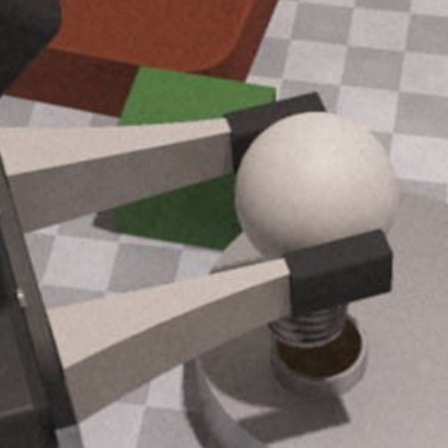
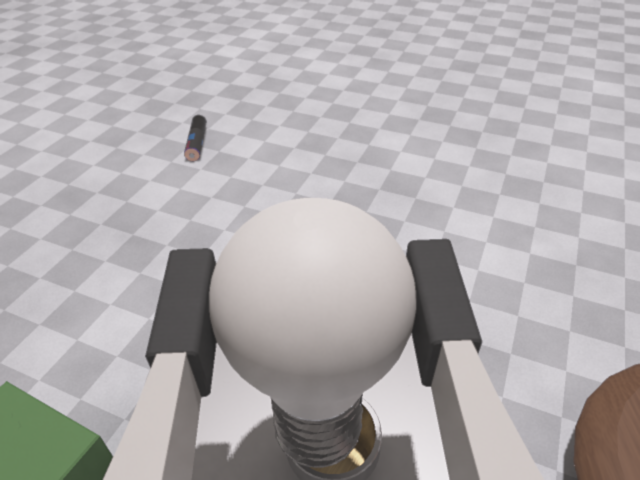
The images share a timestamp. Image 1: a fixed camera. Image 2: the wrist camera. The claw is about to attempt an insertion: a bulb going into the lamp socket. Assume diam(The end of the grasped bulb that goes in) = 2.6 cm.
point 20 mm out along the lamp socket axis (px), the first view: (320, 302)
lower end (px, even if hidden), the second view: (318, 427)
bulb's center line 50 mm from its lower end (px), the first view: (315, 206)
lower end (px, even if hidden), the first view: (305, 317)
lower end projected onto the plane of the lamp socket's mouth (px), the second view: (318, 441)
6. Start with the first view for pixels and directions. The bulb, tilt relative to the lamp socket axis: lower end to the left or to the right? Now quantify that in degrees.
left, 3°
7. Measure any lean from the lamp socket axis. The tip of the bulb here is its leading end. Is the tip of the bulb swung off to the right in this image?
No.
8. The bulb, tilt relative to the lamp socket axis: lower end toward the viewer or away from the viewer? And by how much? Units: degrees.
toward, 1°
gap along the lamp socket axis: 9 mm
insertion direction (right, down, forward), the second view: [0.02, 0.74, 0.68]
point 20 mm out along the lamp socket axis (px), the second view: (332, 396)
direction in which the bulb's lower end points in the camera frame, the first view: [-0.07, 0.64, 0.76]
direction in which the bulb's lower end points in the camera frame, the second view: [0.02, 0.77, 0.64]
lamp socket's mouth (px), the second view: (332, 430)
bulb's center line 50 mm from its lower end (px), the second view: (313, 314)
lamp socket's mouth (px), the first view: (319, 343)
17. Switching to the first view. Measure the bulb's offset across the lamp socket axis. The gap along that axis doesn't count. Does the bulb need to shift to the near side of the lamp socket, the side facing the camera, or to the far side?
near
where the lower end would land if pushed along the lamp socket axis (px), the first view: (304, 334)
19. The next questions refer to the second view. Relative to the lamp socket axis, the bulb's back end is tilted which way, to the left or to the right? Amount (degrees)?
0°
